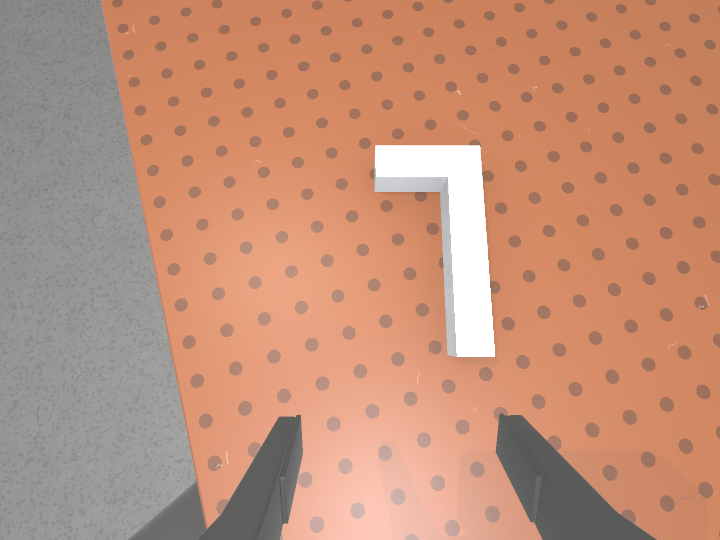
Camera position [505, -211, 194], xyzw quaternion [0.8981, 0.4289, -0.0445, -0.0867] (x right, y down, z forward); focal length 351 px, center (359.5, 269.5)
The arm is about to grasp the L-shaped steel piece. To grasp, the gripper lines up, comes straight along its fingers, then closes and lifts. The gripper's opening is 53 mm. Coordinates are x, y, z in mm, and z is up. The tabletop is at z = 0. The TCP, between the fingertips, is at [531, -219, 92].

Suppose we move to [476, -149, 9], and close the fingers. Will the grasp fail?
Yes

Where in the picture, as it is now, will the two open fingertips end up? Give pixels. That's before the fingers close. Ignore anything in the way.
[367, 226] and [463, 226]

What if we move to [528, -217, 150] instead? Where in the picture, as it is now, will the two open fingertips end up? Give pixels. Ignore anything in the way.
[213, 537] and [685, 535]

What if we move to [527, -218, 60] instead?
[310, 399] and [456, 398]

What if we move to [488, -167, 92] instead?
[350, 202] and [522, 201]

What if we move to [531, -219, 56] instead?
[318, 408] and [460, 407]
